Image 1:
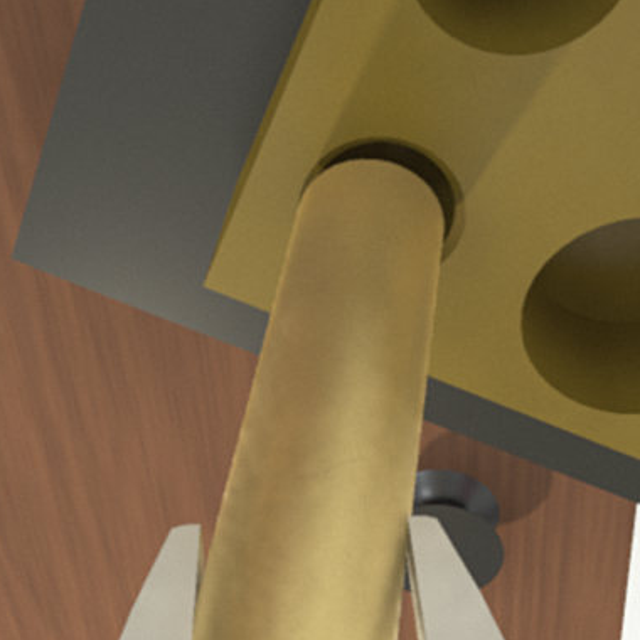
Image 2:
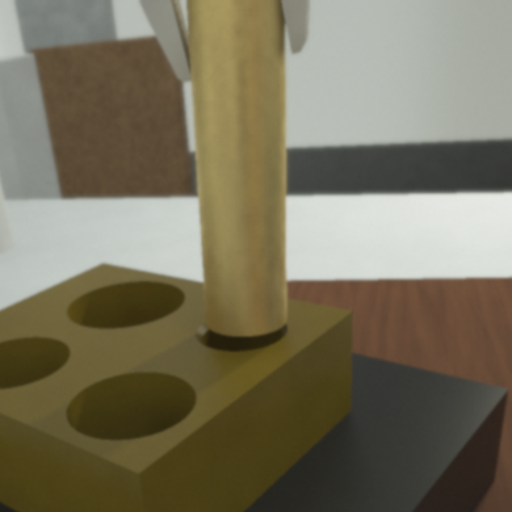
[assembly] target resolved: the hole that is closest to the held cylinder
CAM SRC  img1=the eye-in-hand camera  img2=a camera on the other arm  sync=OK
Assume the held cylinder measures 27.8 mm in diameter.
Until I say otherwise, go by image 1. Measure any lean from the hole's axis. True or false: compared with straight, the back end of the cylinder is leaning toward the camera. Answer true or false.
false

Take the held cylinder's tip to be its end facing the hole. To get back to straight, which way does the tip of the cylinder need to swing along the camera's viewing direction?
Away from the camera
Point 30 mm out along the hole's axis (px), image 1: (368,302)
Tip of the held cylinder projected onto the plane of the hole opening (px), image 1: (372,212)

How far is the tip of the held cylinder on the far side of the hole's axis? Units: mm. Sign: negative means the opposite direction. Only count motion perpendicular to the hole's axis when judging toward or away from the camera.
0.3
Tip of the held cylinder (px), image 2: (246,320)
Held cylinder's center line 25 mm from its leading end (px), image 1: (355,303)
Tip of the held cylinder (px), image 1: (370,223)

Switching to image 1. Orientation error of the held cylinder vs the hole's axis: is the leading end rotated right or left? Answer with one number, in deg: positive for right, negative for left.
1
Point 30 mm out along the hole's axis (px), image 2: (235,247)
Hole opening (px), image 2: (241,330)
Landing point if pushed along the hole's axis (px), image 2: (246,330)
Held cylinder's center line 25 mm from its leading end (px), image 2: (243,249)
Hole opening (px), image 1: (381,213)

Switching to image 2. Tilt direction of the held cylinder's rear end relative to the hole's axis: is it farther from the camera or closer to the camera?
Farther

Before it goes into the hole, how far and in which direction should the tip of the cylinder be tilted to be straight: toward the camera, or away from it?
2° away from the camera

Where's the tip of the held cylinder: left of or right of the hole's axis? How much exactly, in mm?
1.8 mm right

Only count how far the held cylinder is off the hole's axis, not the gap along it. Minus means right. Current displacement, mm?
-1.8 mm
